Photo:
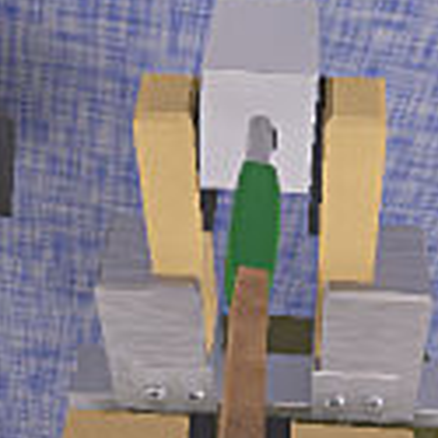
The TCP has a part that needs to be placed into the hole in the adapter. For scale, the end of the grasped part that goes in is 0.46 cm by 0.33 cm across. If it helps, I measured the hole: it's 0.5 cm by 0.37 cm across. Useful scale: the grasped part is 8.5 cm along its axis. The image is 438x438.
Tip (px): (259, 128)
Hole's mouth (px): (265, 139)
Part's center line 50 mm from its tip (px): (245, 345)
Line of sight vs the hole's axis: 29.5°
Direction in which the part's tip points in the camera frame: [0.06, -0.49, 0.87]
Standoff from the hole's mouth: 0.1 cm
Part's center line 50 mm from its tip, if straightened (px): (236, 363)
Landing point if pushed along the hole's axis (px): (260, 124)
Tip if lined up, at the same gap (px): (264, 144)

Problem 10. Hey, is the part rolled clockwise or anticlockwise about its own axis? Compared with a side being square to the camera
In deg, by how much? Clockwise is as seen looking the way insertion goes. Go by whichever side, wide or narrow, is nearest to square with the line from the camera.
Can't tell exactly from this view: somewhere between 17.0° clockwise and 13.0° anticlockwise. A closer look or another angle would help.

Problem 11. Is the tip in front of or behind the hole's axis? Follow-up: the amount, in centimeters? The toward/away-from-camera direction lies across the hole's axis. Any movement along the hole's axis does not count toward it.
In front, 0.3 cm

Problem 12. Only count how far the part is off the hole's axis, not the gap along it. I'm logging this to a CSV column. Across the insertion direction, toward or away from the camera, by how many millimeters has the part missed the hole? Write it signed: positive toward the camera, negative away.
3

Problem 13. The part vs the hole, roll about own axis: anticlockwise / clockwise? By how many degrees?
Hard to tell from this view: somewhere between 31.0° clockwise and 0.0°. I'd look again from closer, or from another side.

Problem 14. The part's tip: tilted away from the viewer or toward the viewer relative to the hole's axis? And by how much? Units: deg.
Away, 2.7°

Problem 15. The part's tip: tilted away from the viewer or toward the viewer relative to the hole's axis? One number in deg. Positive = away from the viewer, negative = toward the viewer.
+2.7

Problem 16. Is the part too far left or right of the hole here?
left
